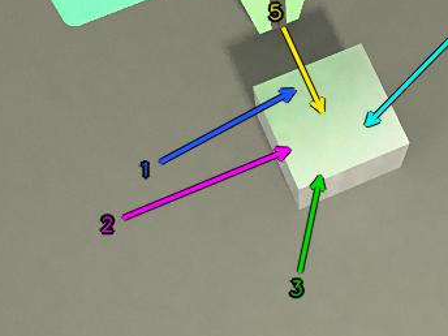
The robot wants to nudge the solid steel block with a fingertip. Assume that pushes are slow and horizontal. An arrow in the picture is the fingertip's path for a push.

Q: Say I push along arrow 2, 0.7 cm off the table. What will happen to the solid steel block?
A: It slides along with almost no turn.
